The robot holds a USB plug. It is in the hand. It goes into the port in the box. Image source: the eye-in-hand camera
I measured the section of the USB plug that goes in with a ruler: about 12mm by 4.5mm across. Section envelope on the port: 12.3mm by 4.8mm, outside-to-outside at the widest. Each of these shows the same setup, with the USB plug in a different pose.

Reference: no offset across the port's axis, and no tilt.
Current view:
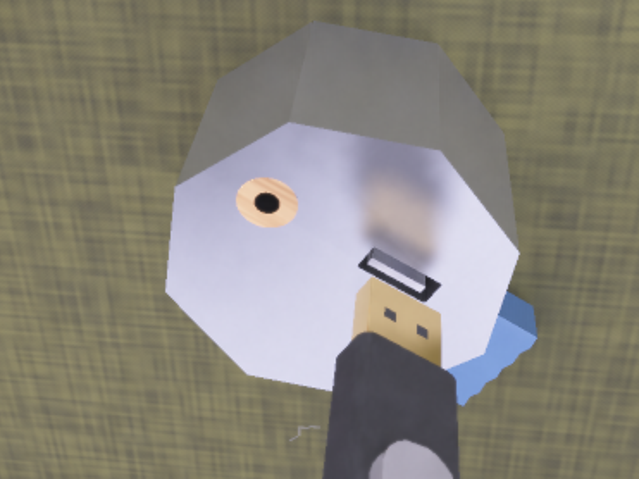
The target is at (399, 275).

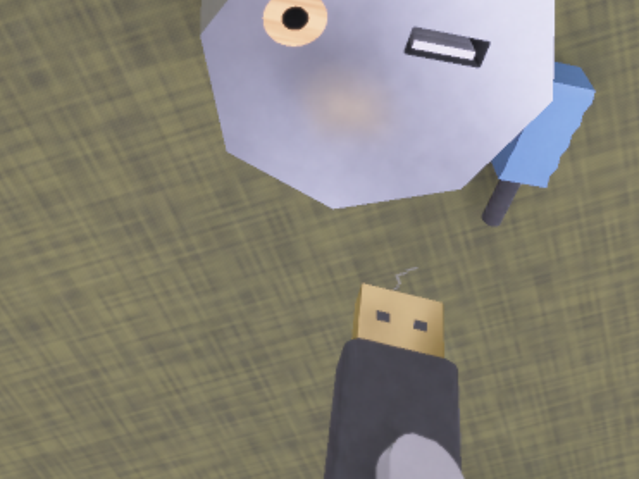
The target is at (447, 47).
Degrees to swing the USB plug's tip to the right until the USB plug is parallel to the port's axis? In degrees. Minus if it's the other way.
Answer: -10
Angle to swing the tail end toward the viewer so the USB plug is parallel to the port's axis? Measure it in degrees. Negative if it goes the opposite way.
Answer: -6
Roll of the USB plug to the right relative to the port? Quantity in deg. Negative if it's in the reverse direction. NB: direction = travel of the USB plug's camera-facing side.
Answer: -3
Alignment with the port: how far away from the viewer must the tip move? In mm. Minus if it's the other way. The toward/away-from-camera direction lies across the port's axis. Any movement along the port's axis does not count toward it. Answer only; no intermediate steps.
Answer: -25.9

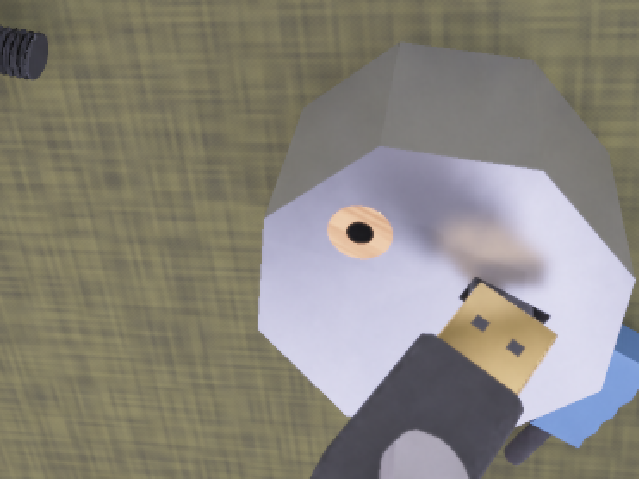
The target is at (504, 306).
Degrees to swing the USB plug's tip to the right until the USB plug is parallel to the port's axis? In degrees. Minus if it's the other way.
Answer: -30
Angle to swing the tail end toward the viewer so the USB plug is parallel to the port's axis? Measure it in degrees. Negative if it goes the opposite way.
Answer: 7
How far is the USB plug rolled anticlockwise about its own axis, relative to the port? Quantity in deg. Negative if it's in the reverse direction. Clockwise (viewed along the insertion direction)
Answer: 15
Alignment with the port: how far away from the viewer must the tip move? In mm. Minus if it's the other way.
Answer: 2.2

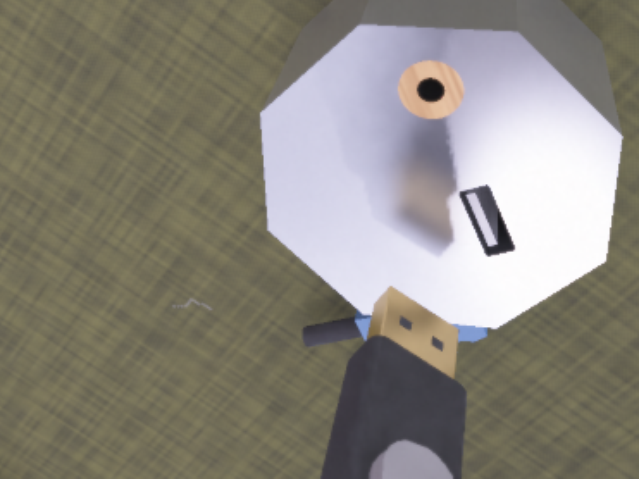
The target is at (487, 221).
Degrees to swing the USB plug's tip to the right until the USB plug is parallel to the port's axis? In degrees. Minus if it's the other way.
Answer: -1
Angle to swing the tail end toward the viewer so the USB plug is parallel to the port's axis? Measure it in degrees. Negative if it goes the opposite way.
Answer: -1
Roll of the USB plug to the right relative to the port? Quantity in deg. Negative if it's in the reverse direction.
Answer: -34
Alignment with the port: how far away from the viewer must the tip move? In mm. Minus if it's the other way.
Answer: -10.4

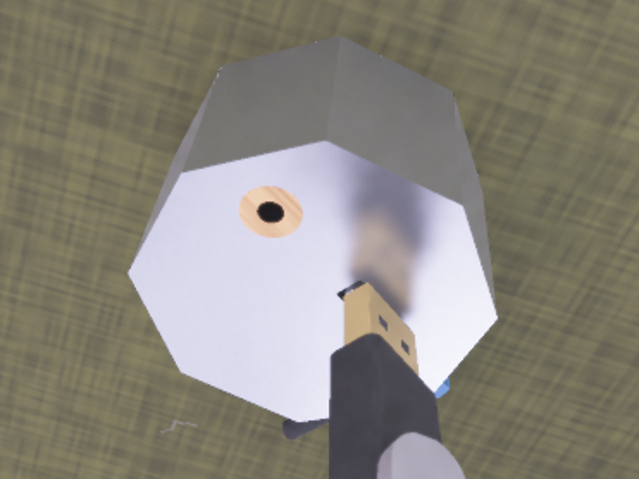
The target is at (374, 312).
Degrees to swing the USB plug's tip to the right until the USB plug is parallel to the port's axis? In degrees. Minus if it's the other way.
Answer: 4
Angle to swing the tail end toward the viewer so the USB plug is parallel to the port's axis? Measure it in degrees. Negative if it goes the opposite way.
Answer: -3
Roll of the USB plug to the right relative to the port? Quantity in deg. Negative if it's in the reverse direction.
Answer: 3
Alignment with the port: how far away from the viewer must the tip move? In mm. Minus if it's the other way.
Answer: 1.4

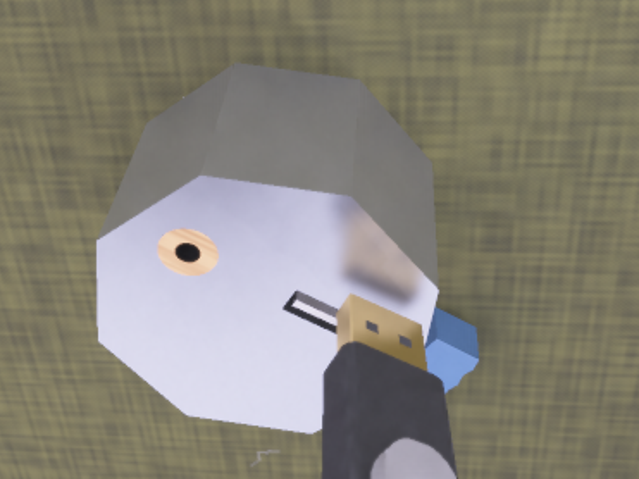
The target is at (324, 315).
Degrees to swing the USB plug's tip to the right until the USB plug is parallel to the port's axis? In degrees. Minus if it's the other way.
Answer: 3
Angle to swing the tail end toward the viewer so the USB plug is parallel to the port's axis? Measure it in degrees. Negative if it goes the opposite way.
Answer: -7
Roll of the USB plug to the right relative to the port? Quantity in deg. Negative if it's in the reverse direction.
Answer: -2
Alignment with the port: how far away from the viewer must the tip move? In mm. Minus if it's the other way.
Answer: 3.6

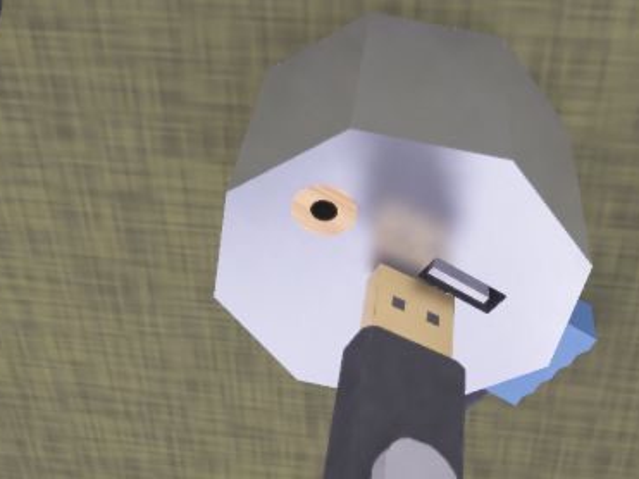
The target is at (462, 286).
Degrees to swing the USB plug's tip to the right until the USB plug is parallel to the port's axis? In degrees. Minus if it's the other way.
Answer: -2
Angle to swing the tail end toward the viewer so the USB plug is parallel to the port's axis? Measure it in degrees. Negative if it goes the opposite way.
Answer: 3
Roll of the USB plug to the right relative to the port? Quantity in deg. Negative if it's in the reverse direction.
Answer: -5

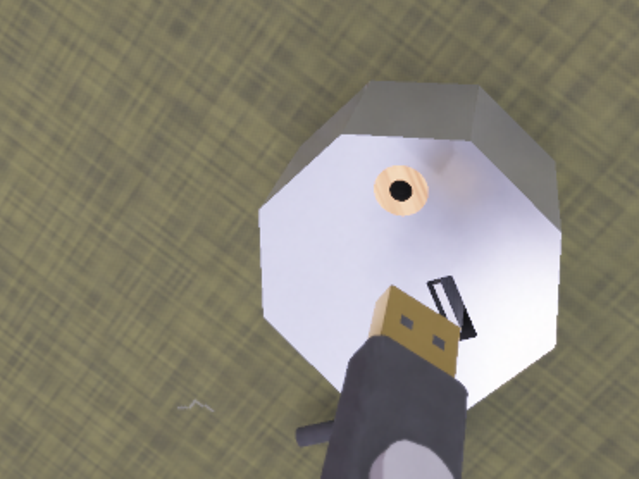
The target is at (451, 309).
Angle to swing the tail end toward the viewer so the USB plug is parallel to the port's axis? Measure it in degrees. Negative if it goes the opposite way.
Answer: 10
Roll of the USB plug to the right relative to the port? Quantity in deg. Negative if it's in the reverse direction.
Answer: -33
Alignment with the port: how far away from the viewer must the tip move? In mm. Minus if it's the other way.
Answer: 11.8
